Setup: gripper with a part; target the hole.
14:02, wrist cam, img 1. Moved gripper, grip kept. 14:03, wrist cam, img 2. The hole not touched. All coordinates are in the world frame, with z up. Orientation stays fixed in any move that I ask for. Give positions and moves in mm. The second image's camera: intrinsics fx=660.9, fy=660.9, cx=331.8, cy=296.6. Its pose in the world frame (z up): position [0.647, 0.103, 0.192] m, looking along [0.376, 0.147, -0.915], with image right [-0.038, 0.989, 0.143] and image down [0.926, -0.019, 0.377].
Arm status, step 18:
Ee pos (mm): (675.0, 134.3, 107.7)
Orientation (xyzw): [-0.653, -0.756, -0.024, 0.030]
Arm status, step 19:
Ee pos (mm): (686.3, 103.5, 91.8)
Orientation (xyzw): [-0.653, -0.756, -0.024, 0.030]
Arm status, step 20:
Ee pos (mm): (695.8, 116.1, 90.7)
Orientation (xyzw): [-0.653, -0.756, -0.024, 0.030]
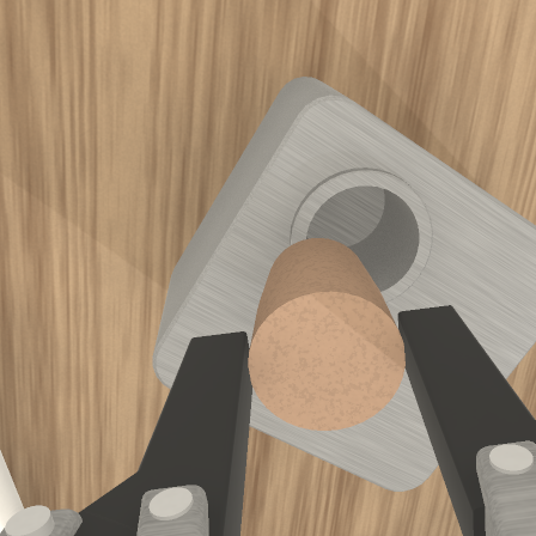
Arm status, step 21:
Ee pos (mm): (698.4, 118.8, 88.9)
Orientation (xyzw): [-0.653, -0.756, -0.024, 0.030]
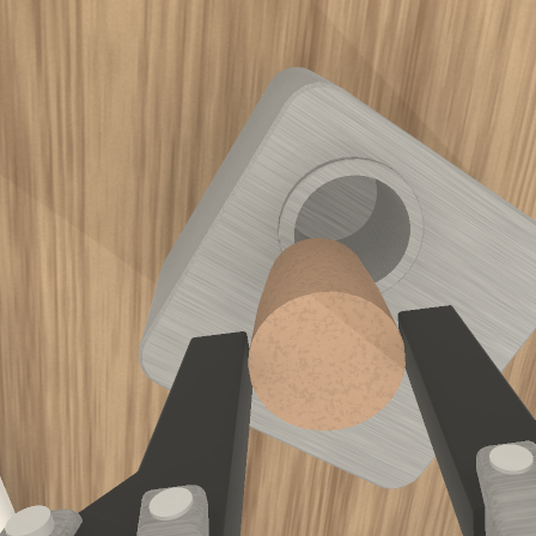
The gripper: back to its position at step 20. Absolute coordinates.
(695.8, 116.1, 90.7)

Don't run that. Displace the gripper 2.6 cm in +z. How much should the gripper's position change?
(0.0, 0.0, 26.0)
